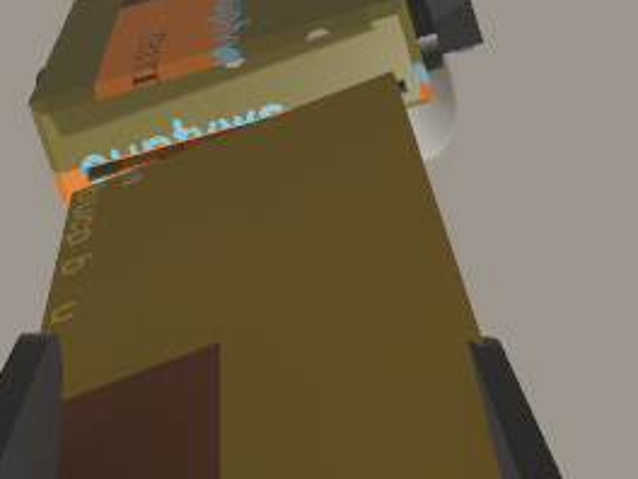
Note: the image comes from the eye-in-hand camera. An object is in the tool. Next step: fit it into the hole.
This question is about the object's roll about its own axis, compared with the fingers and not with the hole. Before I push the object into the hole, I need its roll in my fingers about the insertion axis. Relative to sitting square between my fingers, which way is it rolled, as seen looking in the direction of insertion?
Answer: Counterclockwise
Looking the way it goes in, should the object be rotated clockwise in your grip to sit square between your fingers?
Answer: Yes
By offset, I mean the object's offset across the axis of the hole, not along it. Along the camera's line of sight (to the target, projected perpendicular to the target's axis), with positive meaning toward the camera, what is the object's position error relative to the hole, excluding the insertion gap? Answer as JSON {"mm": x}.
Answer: {"mm": 3.6}
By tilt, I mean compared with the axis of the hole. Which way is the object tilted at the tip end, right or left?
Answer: Left
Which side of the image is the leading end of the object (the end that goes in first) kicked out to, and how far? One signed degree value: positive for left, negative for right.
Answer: 2°
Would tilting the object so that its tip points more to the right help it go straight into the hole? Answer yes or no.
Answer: yes
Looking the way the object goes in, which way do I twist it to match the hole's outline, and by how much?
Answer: Clockwise, 5°
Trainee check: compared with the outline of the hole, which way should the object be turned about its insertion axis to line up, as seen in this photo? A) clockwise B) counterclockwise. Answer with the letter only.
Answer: A
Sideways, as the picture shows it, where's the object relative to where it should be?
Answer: Too far left
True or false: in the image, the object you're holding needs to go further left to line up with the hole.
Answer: False
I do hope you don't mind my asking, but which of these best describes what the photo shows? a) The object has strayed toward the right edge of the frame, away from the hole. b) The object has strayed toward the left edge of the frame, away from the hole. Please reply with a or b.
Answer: b
